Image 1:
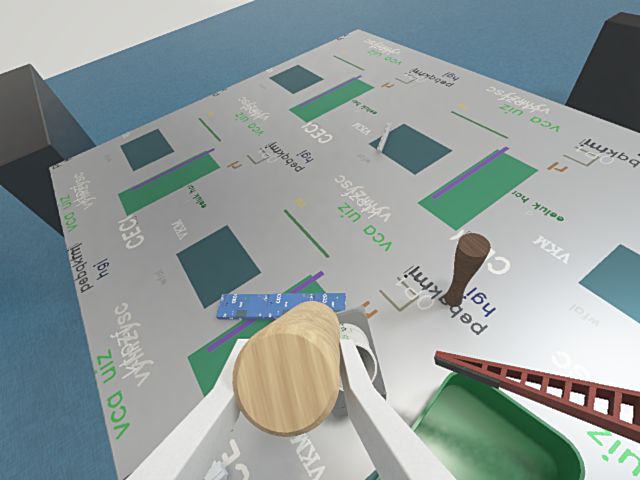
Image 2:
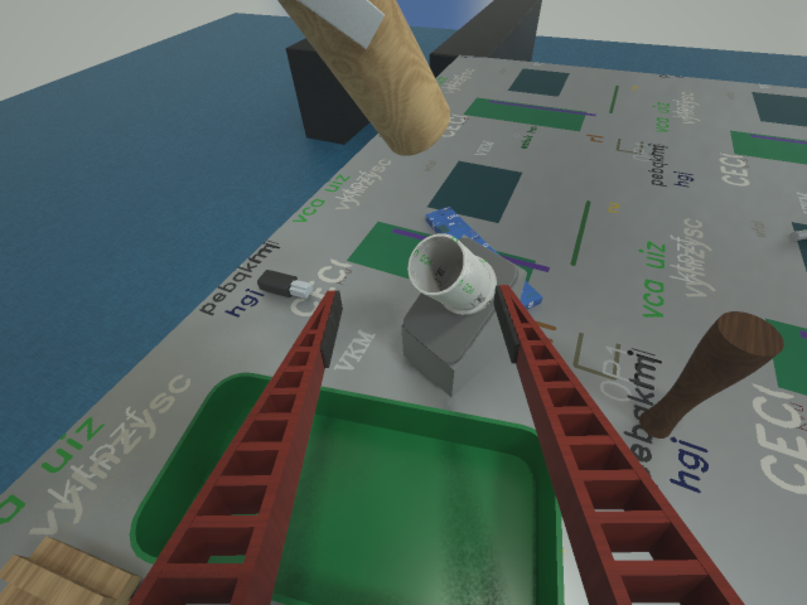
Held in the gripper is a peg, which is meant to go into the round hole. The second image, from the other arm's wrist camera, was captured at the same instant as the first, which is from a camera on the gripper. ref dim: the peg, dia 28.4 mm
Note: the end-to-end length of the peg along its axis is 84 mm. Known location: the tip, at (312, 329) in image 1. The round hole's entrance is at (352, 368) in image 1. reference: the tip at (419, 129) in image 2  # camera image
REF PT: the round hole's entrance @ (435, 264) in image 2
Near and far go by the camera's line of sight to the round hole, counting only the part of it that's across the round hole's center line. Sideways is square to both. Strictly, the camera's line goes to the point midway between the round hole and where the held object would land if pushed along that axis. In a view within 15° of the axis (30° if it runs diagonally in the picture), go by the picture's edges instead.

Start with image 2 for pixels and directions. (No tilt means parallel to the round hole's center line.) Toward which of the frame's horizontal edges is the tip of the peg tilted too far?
Toward the bottom edge
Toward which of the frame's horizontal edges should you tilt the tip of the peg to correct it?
Toward the top edge
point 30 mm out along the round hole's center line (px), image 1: (358, 387)
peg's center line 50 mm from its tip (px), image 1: (300, 351)
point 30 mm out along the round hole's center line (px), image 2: (407, 244)
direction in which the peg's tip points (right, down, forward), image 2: [0.46, 0.32, 0.83]
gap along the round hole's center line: 45.4 mm
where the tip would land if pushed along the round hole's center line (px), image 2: (459, 180)
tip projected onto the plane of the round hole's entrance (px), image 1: (312, 311)
